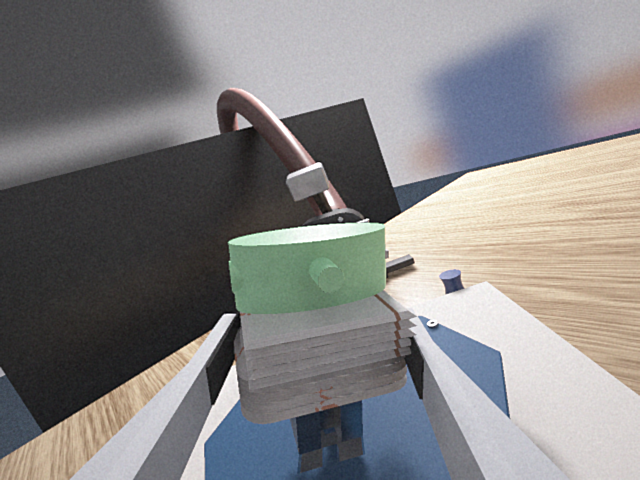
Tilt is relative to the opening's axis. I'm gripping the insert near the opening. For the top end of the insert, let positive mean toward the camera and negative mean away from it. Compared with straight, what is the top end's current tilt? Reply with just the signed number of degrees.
7.3

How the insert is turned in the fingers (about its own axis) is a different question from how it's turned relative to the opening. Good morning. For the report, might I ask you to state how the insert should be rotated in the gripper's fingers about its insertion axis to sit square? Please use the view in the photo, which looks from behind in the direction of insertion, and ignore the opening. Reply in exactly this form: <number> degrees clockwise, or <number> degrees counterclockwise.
17.3 degrees clockwise

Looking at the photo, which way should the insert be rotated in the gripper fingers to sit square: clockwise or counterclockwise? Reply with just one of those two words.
clockwise

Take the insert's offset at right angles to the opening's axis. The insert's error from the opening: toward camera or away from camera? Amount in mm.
Toward camera, 2.2 mm.

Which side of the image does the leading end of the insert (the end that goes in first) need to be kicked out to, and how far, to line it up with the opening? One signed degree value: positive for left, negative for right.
-16.6°

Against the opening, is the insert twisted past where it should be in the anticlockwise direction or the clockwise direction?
anticlockwise
